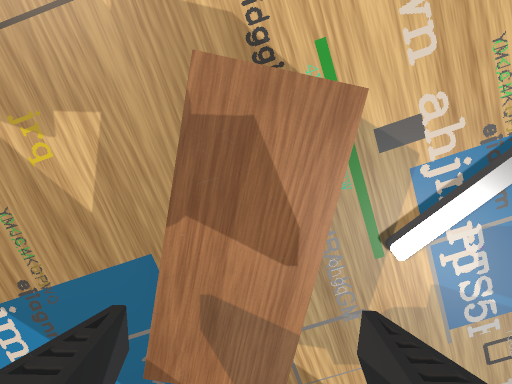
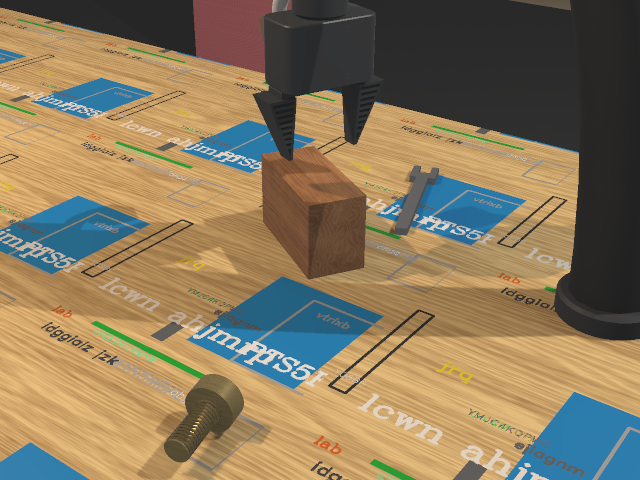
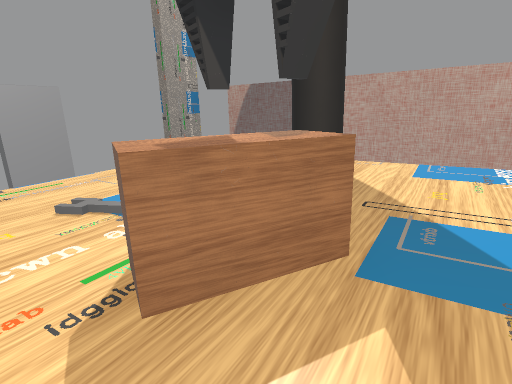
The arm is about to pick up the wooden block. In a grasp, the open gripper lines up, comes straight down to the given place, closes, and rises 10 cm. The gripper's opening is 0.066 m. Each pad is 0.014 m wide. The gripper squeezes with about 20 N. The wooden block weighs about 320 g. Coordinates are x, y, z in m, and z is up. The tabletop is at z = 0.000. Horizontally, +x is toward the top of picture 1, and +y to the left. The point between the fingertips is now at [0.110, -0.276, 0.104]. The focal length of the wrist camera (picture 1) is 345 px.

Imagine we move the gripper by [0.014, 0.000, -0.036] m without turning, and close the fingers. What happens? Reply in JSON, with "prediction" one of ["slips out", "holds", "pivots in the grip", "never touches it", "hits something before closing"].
{"prediction": "holds"}

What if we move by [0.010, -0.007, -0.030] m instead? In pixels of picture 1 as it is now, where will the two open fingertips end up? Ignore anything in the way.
[172, 250] and [355, 254]

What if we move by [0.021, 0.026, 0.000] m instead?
[22, 260] and [269, 266]

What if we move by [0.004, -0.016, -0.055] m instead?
[207, 239] and [358, 242]
